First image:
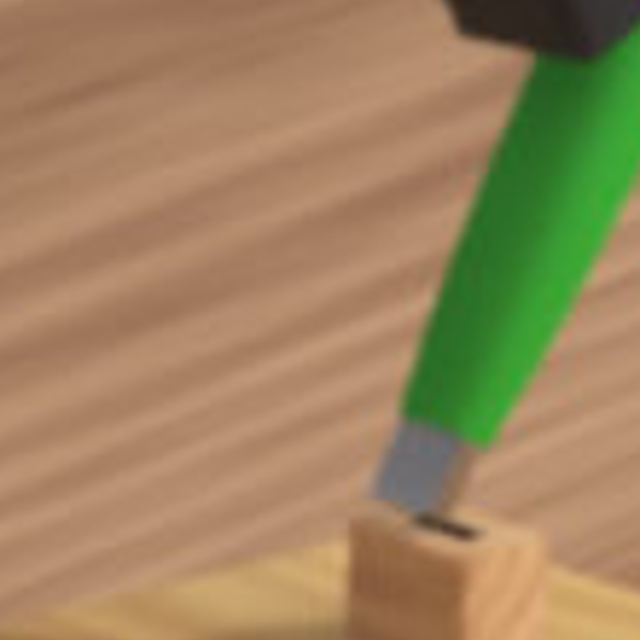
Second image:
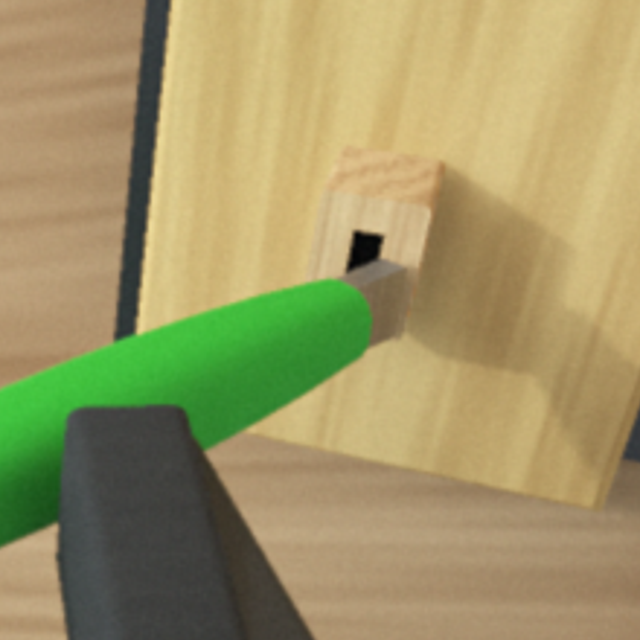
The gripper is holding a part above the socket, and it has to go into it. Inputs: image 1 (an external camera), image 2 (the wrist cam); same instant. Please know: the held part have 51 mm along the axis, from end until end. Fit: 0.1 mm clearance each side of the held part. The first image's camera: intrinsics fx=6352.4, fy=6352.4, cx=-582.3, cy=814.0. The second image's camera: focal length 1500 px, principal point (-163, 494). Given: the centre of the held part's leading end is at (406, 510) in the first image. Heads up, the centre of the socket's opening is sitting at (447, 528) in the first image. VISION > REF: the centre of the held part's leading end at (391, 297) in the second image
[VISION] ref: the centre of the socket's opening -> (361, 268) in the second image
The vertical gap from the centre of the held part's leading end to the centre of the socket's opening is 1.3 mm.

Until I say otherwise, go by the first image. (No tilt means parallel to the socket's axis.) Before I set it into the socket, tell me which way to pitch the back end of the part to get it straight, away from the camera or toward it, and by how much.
Toward the camera by 22.0°

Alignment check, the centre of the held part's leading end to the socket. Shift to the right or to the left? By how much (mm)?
2.4 mm right

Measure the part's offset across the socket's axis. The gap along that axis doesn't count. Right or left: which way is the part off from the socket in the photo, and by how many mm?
Left, 2.4 mm

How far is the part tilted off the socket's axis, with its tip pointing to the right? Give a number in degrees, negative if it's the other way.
-23.6

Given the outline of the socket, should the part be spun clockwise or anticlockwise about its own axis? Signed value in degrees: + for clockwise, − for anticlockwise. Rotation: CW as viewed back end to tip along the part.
+3.7

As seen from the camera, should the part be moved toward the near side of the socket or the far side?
far

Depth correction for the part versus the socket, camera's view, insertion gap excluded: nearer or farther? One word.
farther

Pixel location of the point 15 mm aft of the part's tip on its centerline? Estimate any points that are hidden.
(512, 280)

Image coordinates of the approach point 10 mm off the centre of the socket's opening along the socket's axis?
(449, 365)

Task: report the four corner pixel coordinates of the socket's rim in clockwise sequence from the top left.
(403, 521), (429, 515), (492, 534), (465, 541)

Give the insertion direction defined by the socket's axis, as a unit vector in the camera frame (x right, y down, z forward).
[0.04, 0.95, 0.32]

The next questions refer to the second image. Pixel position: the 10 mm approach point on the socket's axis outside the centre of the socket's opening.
(334, 342)

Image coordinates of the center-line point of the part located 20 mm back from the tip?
(169, 394)

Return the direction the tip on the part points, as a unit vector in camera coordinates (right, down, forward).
[0.84, -0.35, 0.42]

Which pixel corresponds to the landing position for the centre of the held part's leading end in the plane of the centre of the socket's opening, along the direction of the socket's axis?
(394, 287)

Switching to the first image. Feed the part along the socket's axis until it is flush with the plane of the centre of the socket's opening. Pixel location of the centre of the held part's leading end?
(406, 531)
